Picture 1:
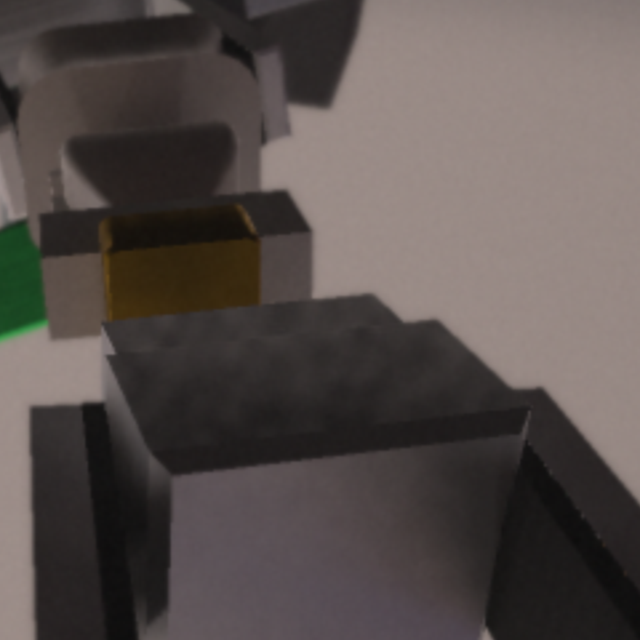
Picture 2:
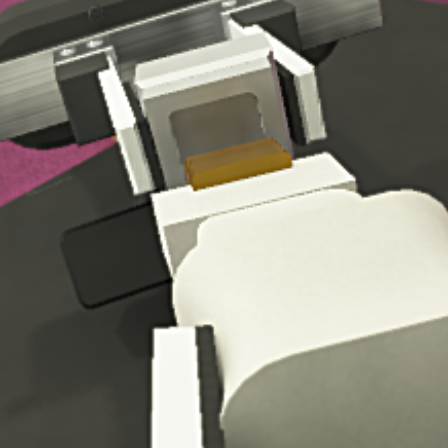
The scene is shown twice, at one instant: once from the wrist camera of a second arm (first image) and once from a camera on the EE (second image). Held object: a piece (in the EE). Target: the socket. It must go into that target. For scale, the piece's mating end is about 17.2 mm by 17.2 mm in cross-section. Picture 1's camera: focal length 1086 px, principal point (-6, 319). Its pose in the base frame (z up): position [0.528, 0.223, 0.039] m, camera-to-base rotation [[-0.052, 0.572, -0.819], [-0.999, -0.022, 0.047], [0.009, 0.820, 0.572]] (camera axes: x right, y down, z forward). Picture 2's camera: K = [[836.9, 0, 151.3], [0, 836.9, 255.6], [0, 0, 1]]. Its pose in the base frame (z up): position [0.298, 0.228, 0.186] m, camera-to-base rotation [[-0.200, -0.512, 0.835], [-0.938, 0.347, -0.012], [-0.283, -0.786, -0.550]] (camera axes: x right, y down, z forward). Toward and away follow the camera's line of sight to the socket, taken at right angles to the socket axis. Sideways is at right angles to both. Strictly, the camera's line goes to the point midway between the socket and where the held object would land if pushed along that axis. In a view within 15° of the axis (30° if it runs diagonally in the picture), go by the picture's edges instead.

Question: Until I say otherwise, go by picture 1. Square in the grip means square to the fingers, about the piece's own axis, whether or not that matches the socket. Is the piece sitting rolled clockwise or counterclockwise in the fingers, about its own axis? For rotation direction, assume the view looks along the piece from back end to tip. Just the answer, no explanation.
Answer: Counterclockwise
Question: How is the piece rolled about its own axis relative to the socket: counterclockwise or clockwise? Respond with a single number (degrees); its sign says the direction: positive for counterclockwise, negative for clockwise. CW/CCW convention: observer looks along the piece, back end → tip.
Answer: -4
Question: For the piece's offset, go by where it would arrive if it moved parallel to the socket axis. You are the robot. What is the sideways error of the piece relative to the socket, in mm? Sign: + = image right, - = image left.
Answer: +2.0 mm
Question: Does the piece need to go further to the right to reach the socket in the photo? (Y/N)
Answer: N
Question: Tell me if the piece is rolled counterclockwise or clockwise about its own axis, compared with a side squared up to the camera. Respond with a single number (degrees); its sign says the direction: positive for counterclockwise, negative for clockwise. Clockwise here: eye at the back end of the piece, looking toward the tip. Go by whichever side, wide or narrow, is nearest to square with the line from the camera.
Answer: 13
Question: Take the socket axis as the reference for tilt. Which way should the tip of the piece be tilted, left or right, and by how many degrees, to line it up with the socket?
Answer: Right, 7 degrees
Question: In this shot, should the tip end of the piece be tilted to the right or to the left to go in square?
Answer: It should be tilted to the right.
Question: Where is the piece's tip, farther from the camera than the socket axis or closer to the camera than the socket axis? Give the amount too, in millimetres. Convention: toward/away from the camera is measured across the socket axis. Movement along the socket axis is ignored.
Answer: Closer, 1.2 mm
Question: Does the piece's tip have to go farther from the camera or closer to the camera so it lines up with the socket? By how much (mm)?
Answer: Farther, 1.2 mm
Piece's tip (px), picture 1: (185, 312)
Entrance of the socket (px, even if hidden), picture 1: (231, 425)
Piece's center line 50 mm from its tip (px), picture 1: (140, 163)
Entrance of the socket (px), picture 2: (220, 143)
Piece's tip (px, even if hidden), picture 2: (236, 190)
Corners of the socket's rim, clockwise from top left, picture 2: (166, 113), (255, 90), (273, 173), (188, 194)
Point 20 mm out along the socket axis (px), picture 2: (227, 181)
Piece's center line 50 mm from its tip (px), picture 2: (323, 326)
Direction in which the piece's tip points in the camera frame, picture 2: [-0.13, -0.42, 0.90]
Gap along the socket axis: 20.0 mm
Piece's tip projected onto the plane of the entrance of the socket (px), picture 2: (228, 151)
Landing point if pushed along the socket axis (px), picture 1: (244, 405)
